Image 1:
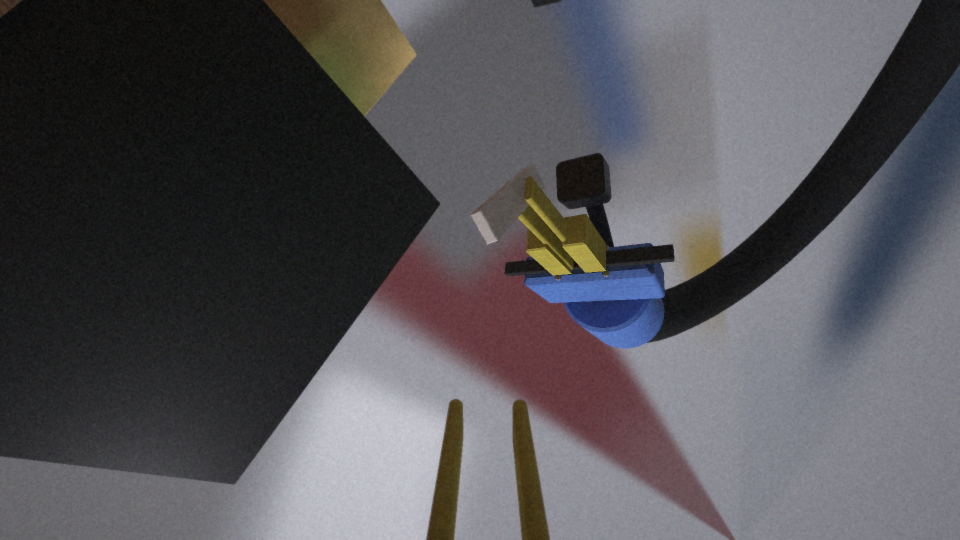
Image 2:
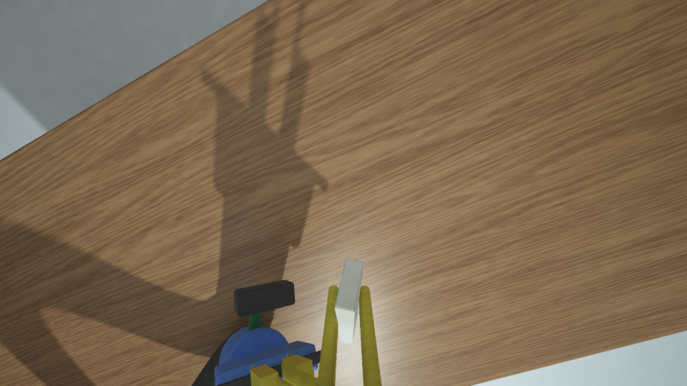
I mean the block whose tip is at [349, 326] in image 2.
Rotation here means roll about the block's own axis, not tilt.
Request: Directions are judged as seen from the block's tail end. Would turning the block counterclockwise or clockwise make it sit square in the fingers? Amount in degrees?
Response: counterclockwise, 11.6°
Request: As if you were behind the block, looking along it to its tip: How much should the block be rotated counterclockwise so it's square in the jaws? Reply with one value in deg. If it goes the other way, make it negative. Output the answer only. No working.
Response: +11.6
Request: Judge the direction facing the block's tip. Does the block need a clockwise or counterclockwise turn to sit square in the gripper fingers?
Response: clockwise
